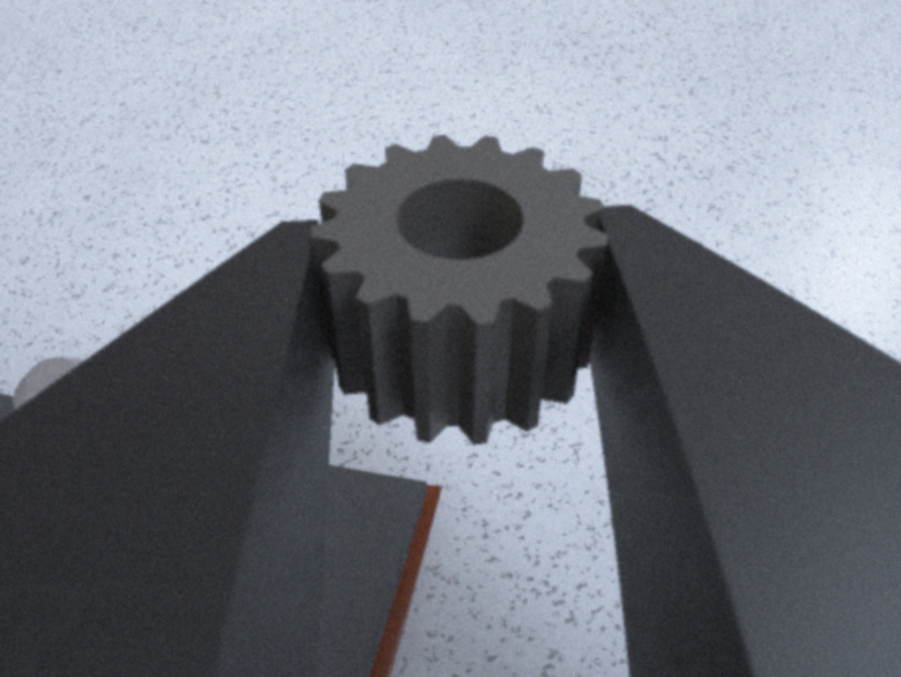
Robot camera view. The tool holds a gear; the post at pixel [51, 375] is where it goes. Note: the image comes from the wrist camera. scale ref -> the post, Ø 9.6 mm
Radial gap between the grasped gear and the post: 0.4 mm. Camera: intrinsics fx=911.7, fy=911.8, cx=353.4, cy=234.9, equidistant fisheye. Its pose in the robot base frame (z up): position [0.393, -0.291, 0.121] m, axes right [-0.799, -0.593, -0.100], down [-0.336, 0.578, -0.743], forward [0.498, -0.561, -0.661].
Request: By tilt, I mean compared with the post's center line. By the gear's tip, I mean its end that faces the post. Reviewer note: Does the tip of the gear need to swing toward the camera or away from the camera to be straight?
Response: The tip needs to swing 4° toward the camera.
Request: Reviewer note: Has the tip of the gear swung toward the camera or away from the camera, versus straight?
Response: The tip has swung 4° away from the camera.
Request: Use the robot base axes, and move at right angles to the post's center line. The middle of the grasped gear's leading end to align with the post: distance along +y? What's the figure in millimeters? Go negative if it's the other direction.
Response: 23.6
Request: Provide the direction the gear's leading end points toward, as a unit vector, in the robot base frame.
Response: [0.00, 0.04, -1.00]
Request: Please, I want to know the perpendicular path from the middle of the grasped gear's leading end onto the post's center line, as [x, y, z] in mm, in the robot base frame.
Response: [33.1, 23.6, 1.1]
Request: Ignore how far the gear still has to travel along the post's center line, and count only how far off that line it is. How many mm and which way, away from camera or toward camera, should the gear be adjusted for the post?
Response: 10.4 mm away from the camera.
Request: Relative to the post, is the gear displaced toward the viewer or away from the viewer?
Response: Toward the viewer
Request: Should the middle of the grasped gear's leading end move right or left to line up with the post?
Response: left
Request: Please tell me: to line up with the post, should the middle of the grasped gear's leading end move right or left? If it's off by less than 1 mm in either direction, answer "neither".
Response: left
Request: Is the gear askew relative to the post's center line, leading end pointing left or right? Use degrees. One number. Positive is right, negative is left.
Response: 1
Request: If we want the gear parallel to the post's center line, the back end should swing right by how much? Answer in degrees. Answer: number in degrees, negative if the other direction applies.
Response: 1
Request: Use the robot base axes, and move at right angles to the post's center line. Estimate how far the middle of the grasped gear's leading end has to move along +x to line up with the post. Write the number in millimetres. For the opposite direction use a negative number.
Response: 33.1
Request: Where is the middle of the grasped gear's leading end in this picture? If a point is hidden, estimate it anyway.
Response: (459, 340)
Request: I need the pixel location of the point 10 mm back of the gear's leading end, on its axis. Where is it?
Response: (459, 259)
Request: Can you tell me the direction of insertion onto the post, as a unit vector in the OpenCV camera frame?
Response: [0.07, 0.81, 0.59]
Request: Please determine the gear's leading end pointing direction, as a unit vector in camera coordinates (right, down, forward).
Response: [0.07, 0.76, 0.64]
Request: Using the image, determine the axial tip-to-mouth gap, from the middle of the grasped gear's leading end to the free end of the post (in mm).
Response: 3.5 mm
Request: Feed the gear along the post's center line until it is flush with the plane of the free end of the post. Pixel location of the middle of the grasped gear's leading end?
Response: (459, 367)
